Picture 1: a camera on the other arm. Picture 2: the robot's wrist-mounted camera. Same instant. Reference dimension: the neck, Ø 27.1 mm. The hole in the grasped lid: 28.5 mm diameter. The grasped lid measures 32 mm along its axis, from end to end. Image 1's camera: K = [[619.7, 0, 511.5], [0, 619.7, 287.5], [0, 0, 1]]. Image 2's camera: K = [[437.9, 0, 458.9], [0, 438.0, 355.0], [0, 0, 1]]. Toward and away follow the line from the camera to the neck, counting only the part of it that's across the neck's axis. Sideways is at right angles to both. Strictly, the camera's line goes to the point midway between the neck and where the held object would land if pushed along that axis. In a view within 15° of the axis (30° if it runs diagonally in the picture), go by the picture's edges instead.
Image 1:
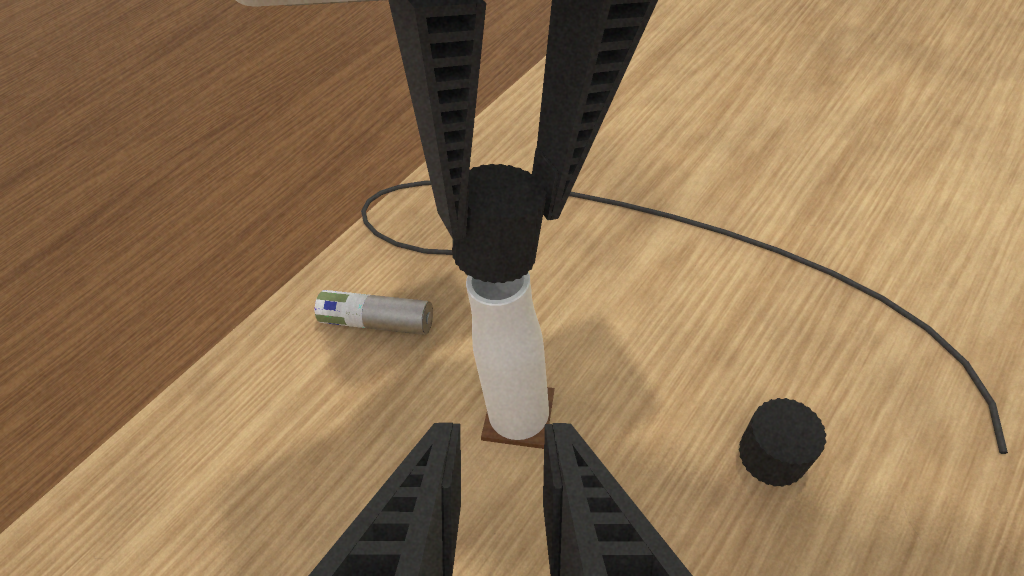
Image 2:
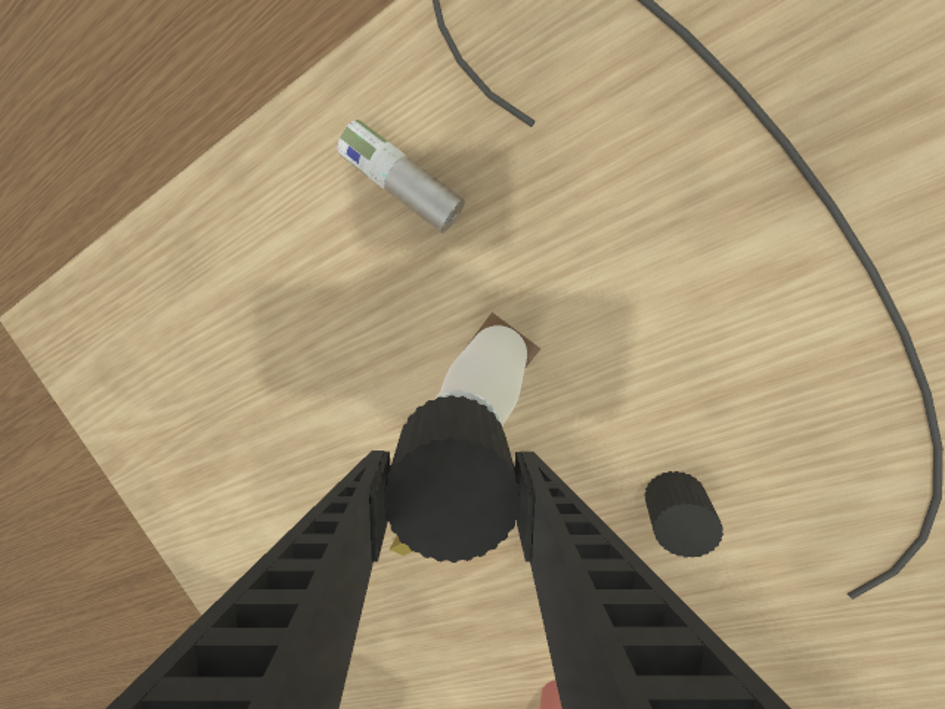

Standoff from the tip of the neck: 15.3 mm
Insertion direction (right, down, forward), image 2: [0.20, -0.23, 0.95]
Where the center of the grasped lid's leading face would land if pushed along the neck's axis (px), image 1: x=497, y=279
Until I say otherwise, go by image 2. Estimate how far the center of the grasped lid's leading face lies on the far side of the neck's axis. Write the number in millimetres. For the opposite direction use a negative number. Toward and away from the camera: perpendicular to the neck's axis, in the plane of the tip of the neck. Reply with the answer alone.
-0.3
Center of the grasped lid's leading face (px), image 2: x=452, y=446
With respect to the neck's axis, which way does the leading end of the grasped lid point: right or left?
Left
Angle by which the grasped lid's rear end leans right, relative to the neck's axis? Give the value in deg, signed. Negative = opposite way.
10.7
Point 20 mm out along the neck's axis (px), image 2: x=449, y=453
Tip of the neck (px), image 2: x=461, y=428
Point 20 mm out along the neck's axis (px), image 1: x=492, y=246
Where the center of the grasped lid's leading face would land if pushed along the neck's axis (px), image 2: x=462, y=427
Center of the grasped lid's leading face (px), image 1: x=494, y=254
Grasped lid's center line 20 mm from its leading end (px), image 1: x=498, y=214
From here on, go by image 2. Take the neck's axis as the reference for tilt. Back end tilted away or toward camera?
toward
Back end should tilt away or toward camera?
away
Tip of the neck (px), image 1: x=497, y=279
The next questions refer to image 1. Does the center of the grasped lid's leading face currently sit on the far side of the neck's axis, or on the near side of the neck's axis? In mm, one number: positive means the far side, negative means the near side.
0.3
